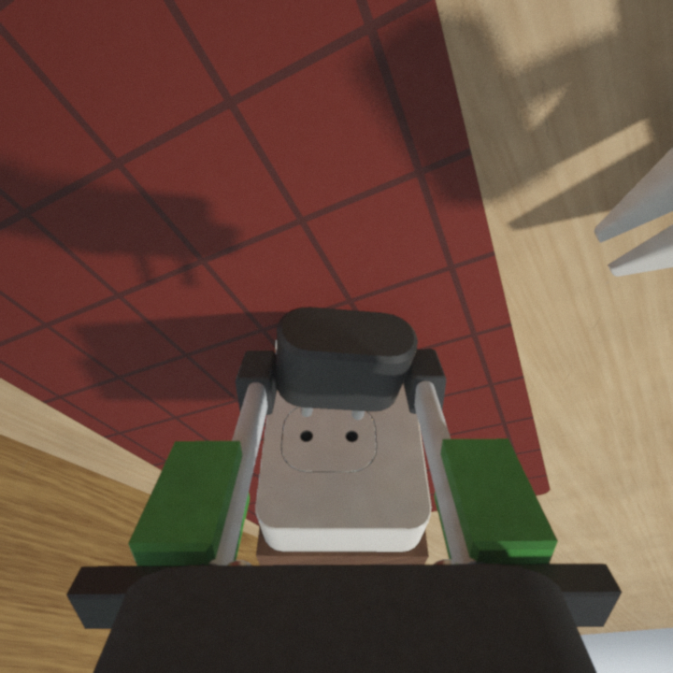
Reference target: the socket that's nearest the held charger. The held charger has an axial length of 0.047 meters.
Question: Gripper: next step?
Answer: Swing the held charger's back end 5.9° to the left, pivoting on its tip. Shift the held charger 1.1 mm to the left and 4.3 mm away from the viewer. Then push it straight in.
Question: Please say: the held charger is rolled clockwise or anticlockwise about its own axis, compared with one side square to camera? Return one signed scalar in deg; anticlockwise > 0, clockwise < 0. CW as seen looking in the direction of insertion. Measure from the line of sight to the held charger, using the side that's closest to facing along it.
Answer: 9.5
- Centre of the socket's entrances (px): [329, 436]
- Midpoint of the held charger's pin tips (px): [331, 413]
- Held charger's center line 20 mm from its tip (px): [338, 383]
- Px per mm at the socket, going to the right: 2.4
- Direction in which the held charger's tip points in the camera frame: [-0.11, 0.64, 0.76]
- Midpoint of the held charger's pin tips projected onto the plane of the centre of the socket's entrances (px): [331, 445]
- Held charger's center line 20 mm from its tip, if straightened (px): [331, 382]
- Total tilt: 6.1°
